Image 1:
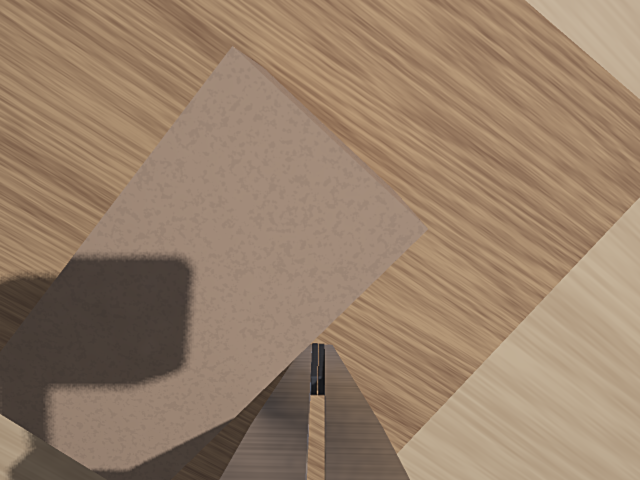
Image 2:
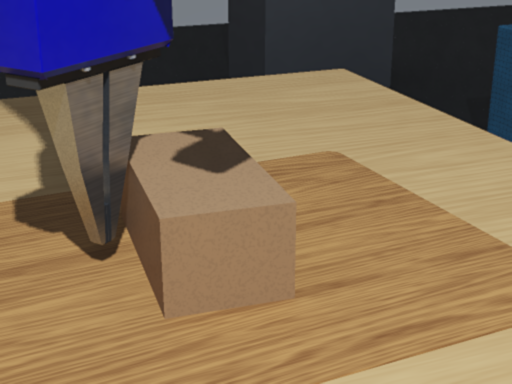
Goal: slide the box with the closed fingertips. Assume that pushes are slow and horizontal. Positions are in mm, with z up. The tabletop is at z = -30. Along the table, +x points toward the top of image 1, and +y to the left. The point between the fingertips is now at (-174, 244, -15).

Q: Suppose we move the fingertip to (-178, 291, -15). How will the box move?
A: It slides, and turns clockwise by about 20° (seen from above).

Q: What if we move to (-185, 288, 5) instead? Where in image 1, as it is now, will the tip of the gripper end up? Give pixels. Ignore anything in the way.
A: (199, 408)
